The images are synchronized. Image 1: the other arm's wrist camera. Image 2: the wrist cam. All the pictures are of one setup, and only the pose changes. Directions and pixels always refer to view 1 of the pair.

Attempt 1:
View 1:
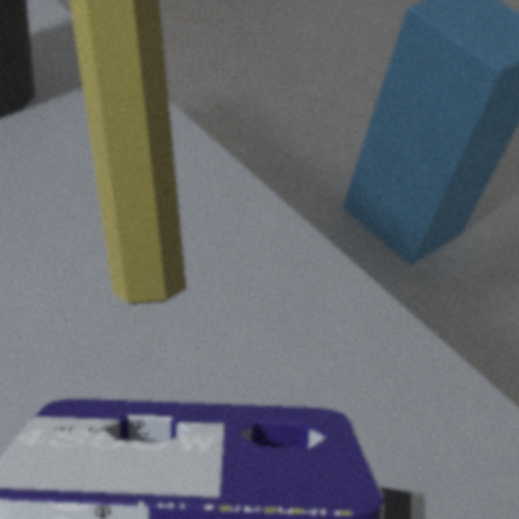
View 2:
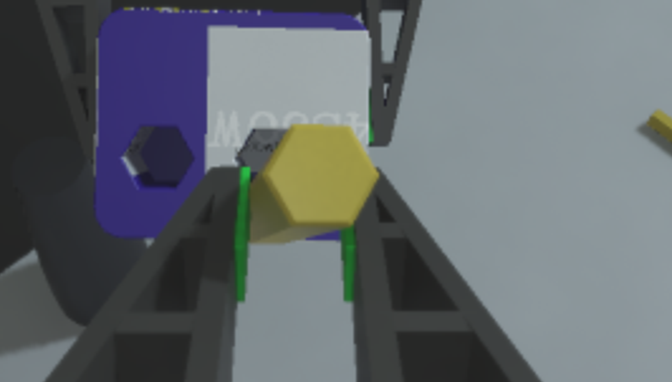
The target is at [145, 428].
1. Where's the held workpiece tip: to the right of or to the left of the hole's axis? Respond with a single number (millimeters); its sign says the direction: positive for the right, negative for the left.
+0.7

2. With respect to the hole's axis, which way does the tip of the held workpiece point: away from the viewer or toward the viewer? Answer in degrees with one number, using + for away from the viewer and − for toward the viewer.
+8

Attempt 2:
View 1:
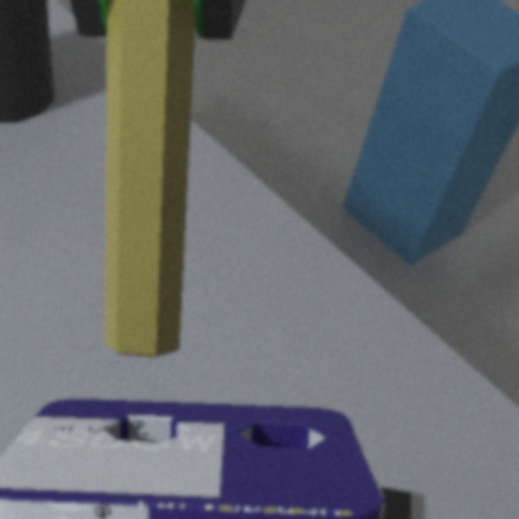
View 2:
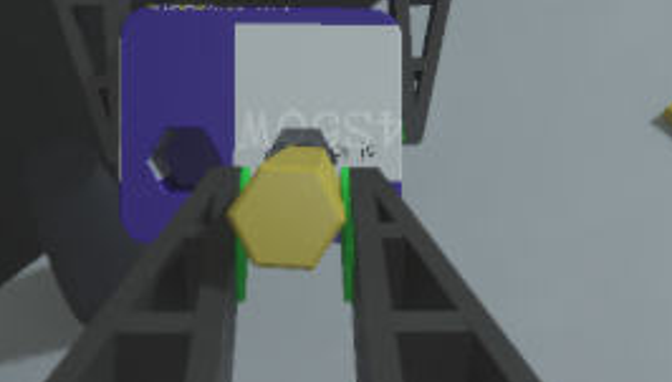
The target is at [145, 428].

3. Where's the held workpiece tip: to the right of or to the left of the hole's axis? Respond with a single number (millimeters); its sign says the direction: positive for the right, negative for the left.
-0.5

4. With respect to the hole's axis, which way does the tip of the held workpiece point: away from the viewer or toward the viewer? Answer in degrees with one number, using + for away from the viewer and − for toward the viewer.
+1

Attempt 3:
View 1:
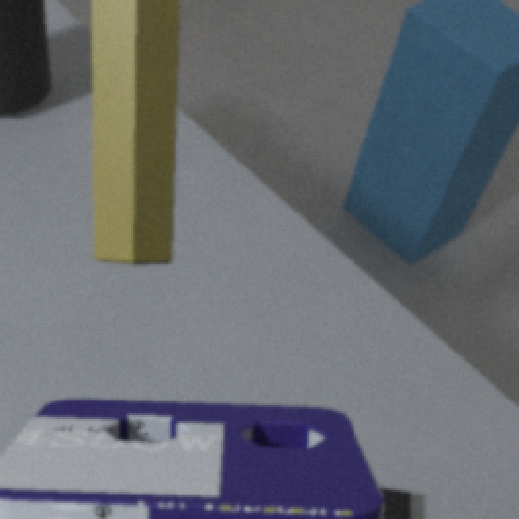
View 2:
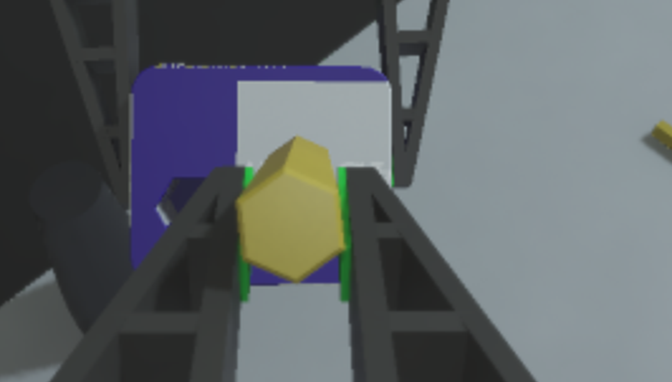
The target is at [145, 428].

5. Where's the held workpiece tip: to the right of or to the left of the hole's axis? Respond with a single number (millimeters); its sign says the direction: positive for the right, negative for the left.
-1.4

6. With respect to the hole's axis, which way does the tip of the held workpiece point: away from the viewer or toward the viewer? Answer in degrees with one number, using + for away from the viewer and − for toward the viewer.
-1

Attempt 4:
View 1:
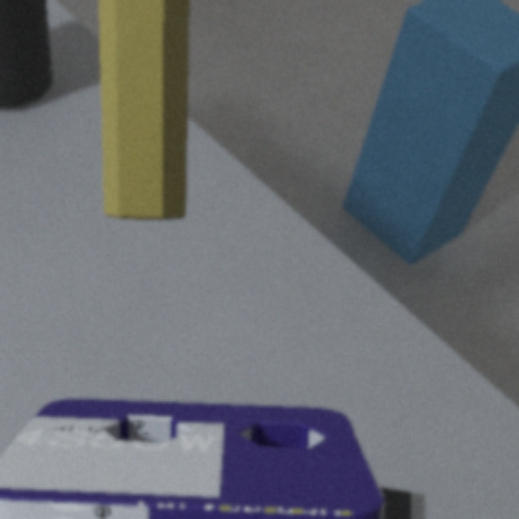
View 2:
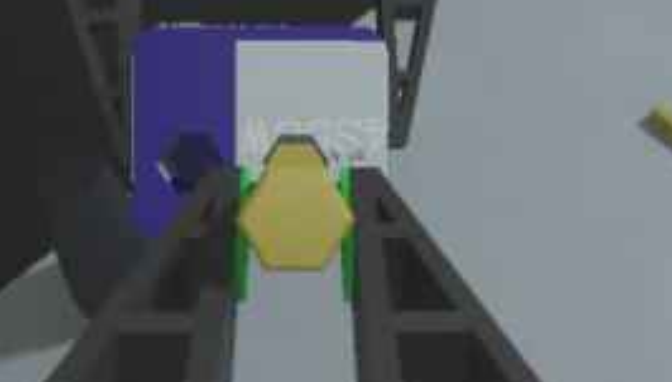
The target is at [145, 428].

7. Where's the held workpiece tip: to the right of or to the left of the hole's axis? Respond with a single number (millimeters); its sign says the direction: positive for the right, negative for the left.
0.0

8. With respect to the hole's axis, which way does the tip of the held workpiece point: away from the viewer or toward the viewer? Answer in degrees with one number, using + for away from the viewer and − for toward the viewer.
0

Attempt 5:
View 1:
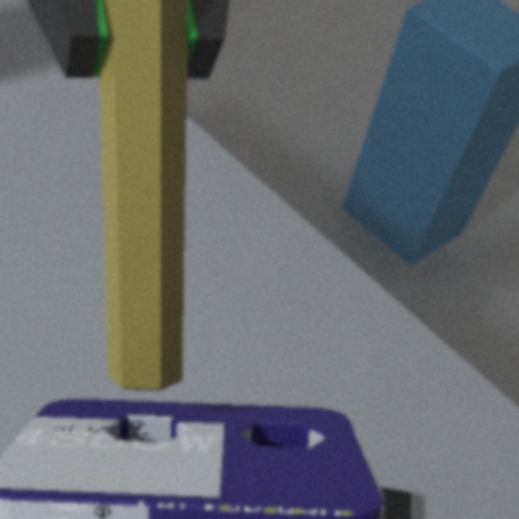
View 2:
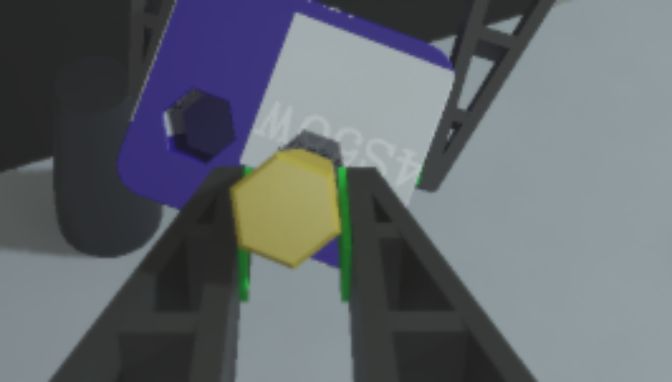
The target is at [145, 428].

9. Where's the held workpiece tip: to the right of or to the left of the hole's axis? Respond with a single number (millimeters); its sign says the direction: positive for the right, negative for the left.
-0.1

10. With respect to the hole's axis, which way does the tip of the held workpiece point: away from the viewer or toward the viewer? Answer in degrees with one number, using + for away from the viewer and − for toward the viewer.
+2

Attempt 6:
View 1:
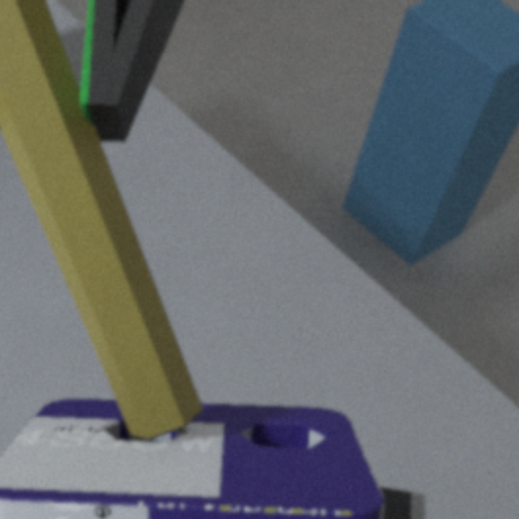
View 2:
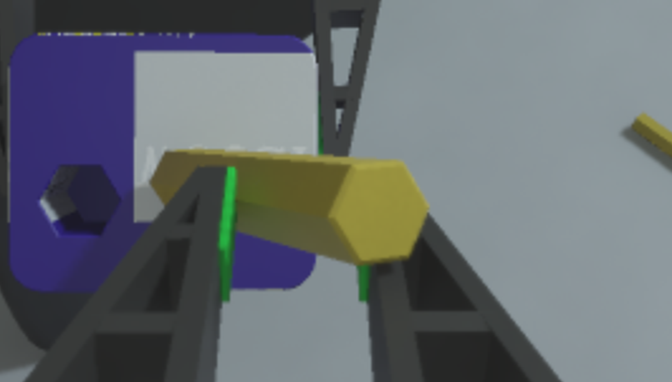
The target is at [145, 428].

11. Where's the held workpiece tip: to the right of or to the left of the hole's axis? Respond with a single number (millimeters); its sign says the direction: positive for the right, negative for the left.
+3.1
